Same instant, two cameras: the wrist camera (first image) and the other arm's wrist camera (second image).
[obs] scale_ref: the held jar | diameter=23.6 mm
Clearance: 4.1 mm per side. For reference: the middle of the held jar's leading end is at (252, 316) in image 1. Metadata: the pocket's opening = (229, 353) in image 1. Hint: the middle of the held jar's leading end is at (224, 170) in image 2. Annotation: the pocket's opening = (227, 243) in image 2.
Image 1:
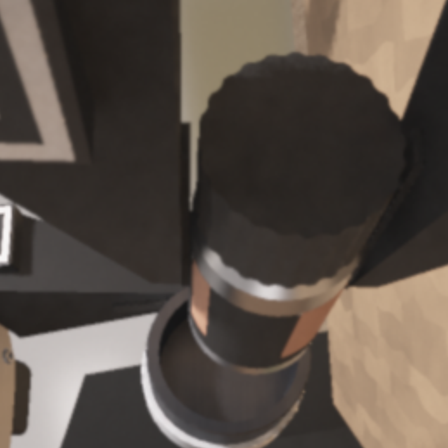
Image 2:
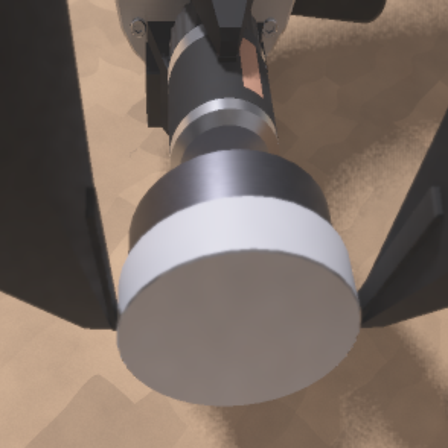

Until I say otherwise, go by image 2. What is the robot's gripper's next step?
It's lined up and straight, so guide it straight in.

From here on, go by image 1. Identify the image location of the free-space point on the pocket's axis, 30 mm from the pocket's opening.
(243, 297)

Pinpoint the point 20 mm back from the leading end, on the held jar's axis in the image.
(267, 265)

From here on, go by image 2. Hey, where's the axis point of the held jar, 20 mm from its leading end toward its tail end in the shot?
(219, 112)

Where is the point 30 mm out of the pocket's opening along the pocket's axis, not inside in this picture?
(219, 143)

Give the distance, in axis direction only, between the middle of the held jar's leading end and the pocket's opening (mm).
24.3

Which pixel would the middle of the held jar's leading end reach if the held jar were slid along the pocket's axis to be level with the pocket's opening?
(232, 252)

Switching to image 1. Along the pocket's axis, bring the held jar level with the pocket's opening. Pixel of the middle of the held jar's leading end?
(239, 357)
